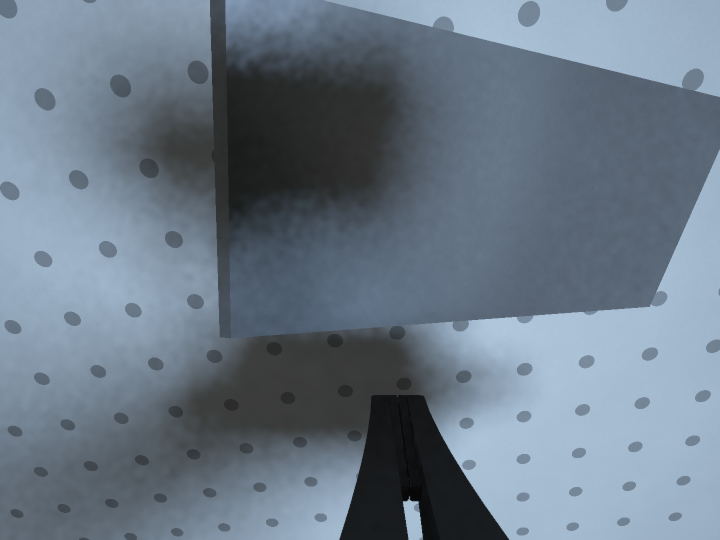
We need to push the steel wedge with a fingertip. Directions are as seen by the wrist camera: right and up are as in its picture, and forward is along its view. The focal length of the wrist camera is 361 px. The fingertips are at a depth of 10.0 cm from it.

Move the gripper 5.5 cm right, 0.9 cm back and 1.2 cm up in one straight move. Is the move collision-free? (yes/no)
yes

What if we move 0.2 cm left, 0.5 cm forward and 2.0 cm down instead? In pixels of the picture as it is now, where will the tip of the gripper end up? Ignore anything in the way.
(388, 461)

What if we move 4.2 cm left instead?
(243, 399)
